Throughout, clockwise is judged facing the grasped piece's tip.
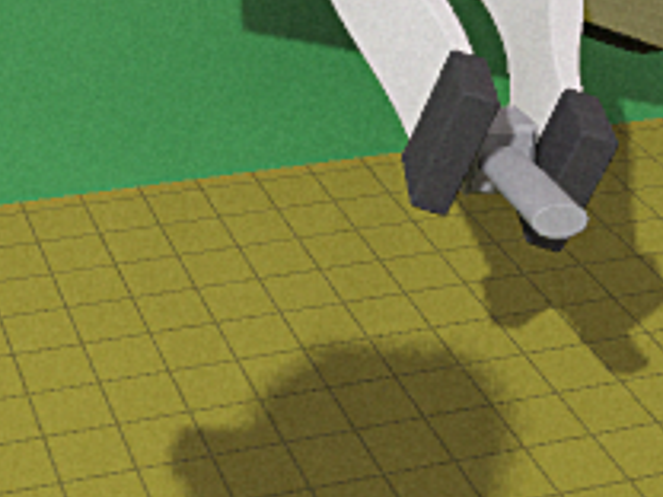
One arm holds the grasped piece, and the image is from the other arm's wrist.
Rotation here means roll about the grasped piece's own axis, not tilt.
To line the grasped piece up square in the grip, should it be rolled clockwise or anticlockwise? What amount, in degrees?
19.3 degrees clockwise
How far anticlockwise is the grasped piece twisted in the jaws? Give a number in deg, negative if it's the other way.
19.3
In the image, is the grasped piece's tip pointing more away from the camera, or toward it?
Toward
